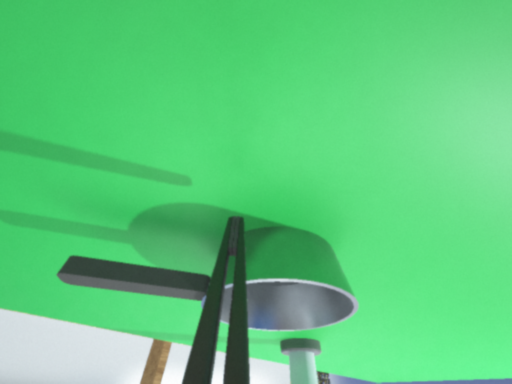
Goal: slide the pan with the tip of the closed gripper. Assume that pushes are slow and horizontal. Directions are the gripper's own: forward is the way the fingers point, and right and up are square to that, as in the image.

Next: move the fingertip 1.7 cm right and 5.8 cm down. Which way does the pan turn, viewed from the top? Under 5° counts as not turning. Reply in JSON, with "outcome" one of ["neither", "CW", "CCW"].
{"outcome": "neither"}

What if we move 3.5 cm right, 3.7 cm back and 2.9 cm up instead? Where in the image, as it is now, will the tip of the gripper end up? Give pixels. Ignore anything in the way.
[311, 252]

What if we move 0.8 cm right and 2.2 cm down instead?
[249, 239]

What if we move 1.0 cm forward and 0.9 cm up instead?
[237, 198]

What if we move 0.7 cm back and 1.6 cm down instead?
[237, 244]

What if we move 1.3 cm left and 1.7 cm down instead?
[218, 235]
